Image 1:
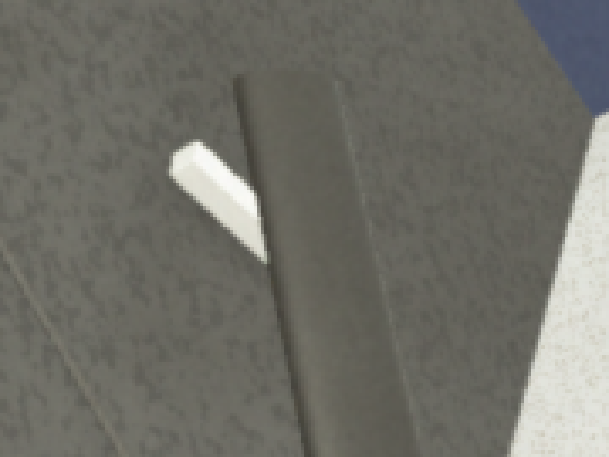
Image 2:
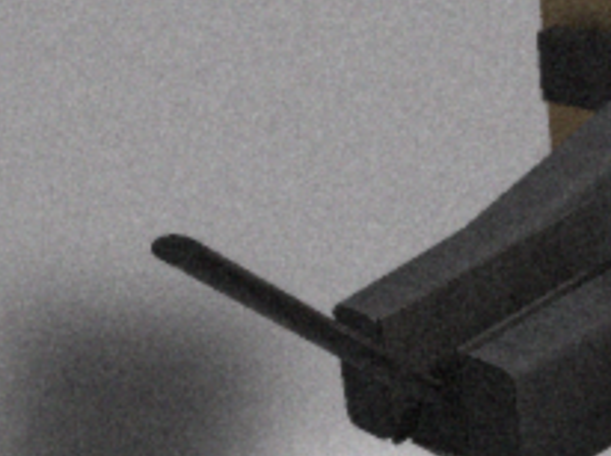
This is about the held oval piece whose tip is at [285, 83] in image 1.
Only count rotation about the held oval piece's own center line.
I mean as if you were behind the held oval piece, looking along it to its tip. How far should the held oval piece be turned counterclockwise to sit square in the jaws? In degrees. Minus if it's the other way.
7
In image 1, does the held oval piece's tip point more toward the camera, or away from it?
away
